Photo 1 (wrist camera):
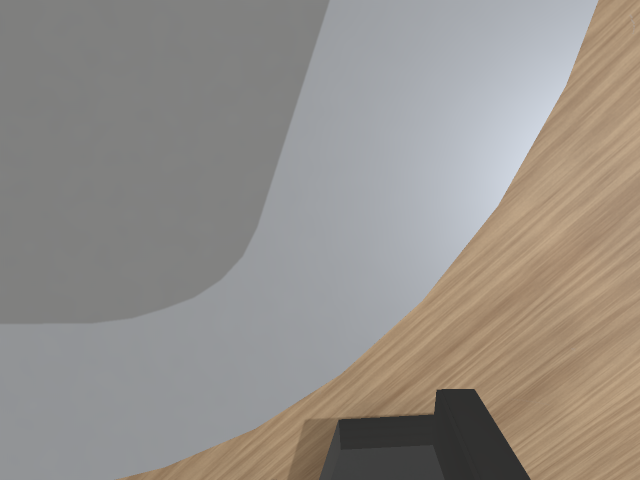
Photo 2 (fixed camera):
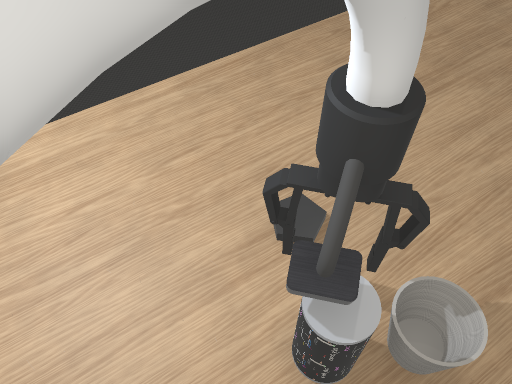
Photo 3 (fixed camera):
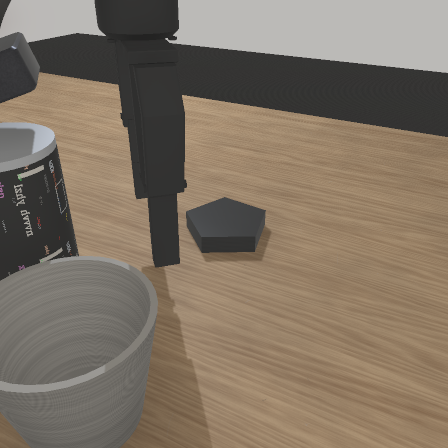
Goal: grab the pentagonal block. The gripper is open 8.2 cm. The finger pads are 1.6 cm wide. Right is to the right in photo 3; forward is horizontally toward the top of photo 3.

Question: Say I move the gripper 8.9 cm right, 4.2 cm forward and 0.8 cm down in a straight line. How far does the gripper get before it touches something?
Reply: All the way
